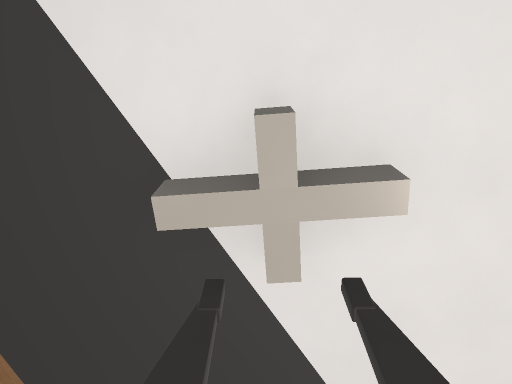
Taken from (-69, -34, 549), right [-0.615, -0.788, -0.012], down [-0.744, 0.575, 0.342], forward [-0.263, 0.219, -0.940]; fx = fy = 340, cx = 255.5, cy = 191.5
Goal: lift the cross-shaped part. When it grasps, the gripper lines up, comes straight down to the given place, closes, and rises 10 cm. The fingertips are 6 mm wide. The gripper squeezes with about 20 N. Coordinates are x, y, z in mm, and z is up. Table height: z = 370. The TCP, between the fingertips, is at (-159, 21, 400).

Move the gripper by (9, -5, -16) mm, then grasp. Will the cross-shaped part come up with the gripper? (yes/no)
yes

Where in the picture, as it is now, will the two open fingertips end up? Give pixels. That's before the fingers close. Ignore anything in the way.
(224, 252) and (333, 250)

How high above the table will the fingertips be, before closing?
13 mm

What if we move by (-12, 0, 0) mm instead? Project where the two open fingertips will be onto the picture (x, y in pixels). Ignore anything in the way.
(239, 300) and (353, 299)

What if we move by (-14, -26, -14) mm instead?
(279, 262) and (388, 261)
